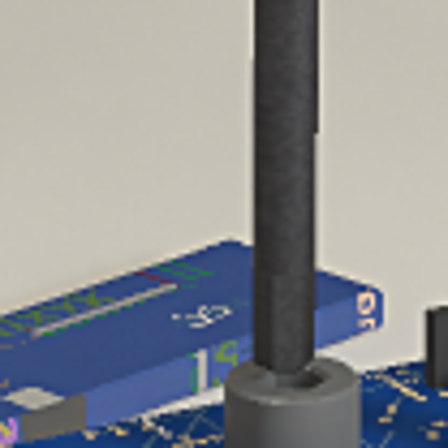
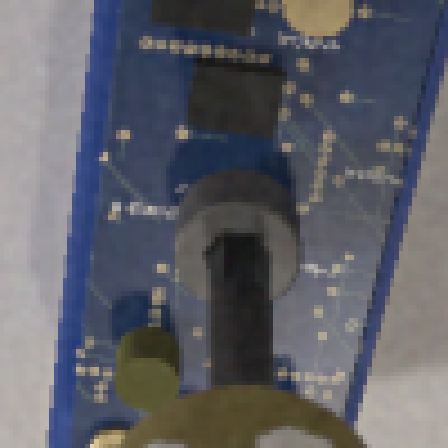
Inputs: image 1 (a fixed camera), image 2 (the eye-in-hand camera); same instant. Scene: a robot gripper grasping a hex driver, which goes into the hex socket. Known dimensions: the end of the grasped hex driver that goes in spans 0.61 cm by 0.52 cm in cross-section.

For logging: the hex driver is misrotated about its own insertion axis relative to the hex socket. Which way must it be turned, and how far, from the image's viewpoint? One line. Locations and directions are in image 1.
clockwise 10 degrees
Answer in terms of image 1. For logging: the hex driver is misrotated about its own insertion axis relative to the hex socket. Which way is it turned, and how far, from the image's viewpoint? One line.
counterclockwise 10 degrees
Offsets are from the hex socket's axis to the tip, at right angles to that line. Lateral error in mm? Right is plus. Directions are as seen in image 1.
-0.9 mm
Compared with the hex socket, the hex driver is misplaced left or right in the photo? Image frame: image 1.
Left
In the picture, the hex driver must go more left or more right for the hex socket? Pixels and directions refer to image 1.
More right
